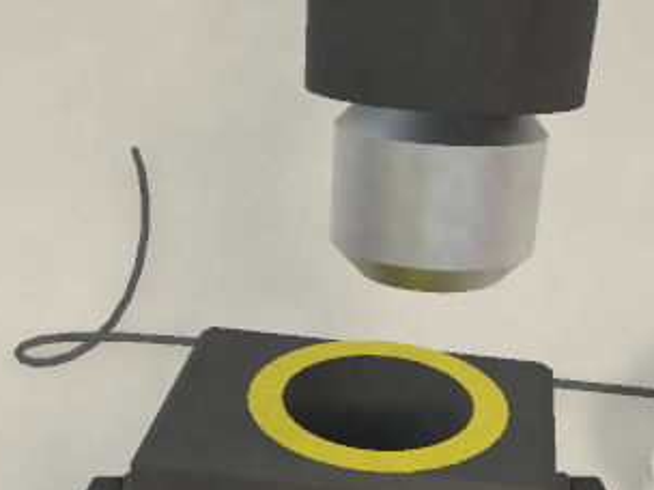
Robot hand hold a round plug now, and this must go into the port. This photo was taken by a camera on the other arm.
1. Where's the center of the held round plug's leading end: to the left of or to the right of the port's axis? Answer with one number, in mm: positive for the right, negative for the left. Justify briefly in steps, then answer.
Tip at [428, 271], port at [378, 400]
Gap along the axis ≈ 12.3 mm
Pushed straight in, it lands at [415, 400]
Its miss has a component of 37.3 px to the right
Scale that way ≈ 11.2 px/mm
Offset = 37.3 / 11.2 = 3.3 mm
=> 3.3
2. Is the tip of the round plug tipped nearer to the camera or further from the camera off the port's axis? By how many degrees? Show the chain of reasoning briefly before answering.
If it were straight, the round plug would be seen about 67° from end-on
It's seen about 74° from end-on
Its tail end leans 74 - 67 = 7° further from the camera, so its tip points nearer to the camera
=> 7 deg nearer
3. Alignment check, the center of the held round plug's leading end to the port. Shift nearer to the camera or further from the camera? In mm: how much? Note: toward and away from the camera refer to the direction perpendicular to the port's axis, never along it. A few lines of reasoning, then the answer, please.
Tip at [428, 271], port at [378, 400]
Gap along the axis ≈ 12.3 mm
Pushed straight in, it lands at [415, 400]
Its miss has a component of 2.5 px further from the camera
Scale that way ≈ 5.55 px/mm
Offset = 2.5 / 5.55 = 0.5 mm
=> 0.5 mm nearer
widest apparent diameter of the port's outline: 192 px
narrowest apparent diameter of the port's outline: 96 px
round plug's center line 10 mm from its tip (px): [439, 146]
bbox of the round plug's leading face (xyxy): [358, 253, 498, 292]
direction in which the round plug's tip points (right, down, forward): [-0.05, 0.88, 0.47]
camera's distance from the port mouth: 9.9 cm
